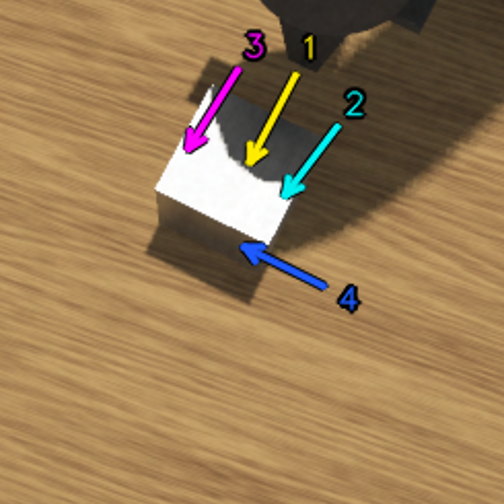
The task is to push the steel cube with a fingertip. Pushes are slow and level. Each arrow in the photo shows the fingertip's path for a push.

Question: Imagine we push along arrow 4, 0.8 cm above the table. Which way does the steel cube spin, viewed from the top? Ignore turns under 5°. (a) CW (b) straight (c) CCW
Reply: a

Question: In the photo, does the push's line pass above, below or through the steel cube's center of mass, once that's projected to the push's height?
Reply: Below it

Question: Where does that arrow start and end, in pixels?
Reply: From [323, 286] to [244, 246]
